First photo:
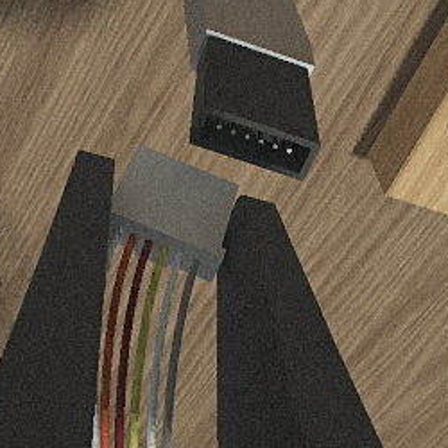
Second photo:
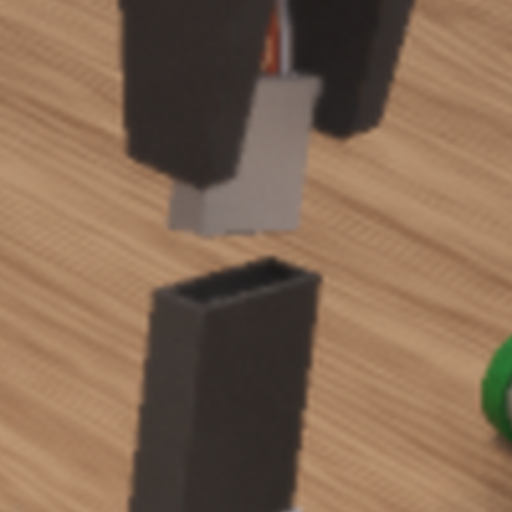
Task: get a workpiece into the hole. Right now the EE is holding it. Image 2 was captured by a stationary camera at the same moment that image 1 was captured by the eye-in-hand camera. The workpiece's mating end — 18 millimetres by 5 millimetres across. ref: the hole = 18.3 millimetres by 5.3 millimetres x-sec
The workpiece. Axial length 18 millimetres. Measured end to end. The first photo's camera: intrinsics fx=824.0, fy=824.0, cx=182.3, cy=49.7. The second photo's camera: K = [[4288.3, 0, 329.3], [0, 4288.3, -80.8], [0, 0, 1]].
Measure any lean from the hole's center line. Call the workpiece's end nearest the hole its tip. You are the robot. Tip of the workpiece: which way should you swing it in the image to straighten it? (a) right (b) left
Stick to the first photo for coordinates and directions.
b
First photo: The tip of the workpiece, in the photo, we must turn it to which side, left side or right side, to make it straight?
left
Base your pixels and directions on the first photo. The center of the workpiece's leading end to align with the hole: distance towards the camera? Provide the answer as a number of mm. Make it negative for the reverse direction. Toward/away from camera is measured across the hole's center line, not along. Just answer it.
6
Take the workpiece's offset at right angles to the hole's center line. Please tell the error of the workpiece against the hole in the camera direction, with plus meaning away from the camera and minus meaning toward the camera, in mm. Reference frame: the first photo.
+6 mm
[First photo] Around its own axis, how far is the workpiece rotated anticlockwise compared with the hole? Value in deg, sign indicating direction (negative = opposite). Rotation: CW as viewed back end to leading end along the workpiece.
1
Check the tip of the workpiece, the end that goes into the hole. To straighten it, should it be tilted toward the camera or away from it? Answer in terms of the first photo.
Away from it
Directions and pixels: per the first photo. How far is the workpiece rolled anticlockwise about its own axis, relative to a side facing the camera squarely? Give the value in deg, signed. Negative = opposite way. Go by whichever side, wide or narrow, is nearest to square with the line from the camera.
0
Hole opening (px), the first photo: (254, 144)
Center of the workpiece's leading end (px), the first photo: (185, 174)
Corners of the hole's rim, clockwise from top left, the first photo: (208, 113), (311, 148), (299, 173), (197, 139)
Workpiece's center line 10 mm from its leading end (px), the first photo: (170, 211)
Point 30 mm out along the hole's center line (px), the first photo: (257, 261)
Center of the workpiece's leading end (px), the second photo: (232, 231)
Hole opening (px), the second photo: (238, 282)
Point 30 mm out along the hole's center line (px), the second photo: (268, 25)
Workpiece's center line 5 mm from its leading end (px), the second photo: (238, 187)
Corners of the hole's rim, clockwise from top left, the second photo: (166, 290), (273, 260), (308, 274), (202, 305)
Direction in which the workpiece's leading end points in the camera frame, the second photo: [-0.12, 0.99, 0.07]
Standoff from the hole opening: 2 mm
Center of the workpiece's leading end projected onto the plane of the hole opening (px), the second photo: (231, 244)
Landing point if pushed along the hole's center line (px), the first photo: (185, 169)
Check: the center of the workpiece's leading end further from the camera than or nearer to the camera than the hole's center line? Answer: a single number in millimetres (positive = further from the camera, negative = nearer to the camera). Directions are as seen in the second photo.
13
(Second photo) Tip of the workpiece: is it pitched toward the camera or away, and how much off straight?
Toward, 10°
